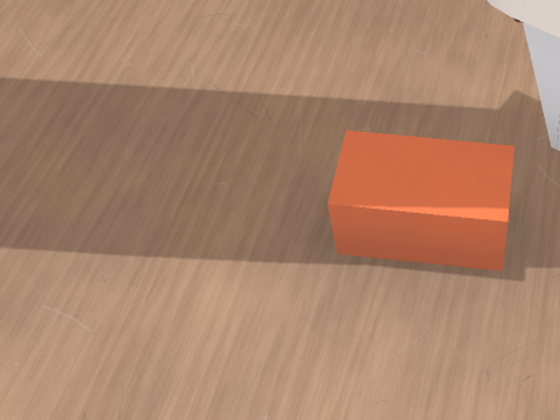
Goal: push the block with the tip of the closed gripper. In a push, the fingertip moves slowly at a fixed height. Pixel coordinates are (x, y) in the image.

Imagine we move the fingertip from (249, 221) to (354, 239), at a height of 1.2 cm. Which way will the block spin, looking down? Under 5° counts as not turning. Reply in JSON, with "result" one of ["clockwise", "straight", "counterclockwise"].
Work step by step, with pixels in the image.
In the image, it goes mostly right.
The center of mass is at (424, 200). Projected to the push's height, it's at (424, 210).
The push's line passes below the center of mass.
Pushing right, below the center of mass, turns it counterclockwise.
Answer: {"result": "counterclockwise"}
